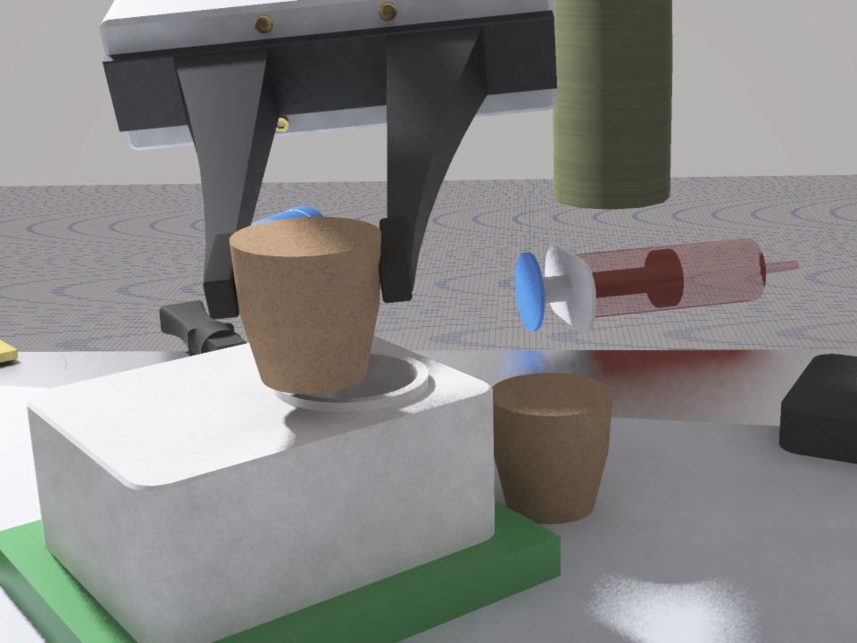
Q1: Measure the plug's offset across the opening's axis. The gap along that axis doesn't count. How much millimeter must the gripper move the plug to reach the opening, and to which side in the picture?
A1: 7.7 mm to the right
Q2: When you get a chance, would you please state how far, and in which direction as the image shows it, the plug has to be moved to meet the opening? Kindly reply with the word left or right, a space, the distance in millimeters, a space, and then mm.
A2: right 7.7 mm
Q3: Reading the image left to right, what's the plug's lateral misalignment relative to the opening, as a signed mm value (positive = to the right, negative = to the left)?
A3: -7.7 mm
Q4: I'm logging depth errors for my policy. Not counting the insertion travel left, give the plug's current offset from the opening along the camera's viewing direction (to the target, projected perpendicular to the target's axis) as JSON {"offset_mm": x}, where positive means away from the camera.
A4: {"offset_mm": -11.9}
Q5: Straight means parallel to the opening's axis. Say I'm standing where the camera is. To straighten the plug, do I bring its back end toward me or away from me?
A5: Away
